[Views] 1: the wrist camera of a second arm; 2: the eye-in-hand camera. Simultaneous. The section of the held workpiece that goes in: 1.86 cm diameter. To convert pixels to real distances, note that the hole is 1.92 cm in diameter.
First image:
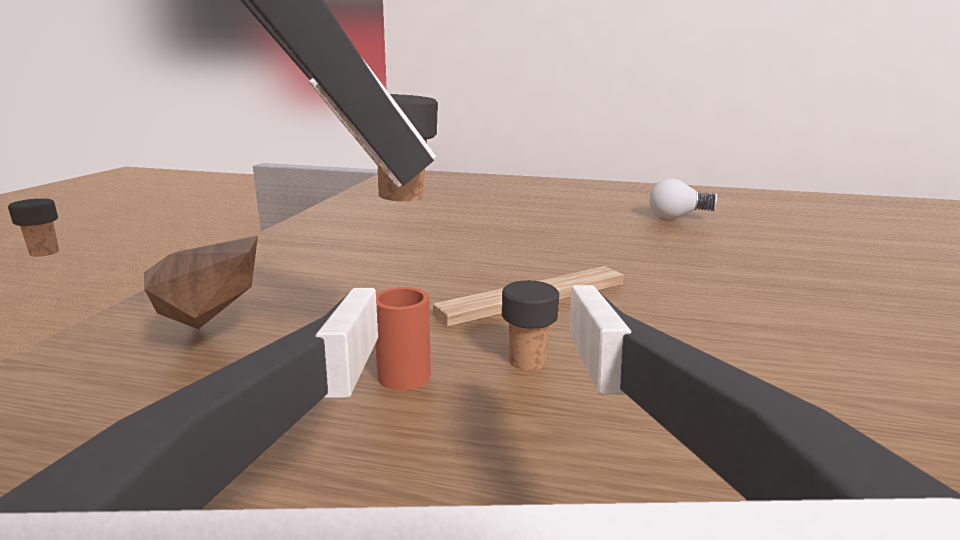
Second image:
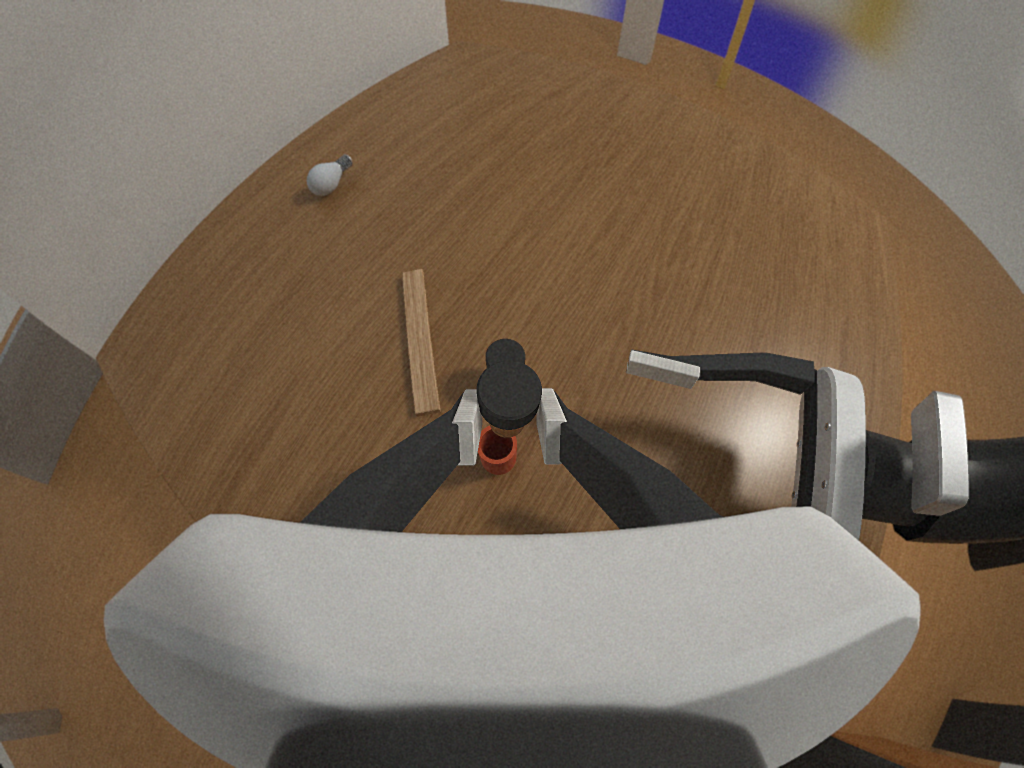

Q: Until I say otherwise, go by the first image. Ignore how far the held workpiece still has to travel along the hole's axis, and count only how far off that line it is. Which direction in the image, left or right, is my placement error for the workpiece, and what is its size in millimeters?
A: Right, 1.3 mm
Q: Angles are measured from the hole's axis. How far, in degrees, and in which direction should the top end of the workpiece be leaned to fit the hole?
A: 3.0° to the left
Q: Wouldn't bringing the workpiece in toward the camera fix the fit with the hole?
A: No
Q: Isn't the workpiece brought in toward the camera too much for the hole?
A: Yes
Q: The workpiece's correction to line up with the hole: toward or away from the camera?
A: Away
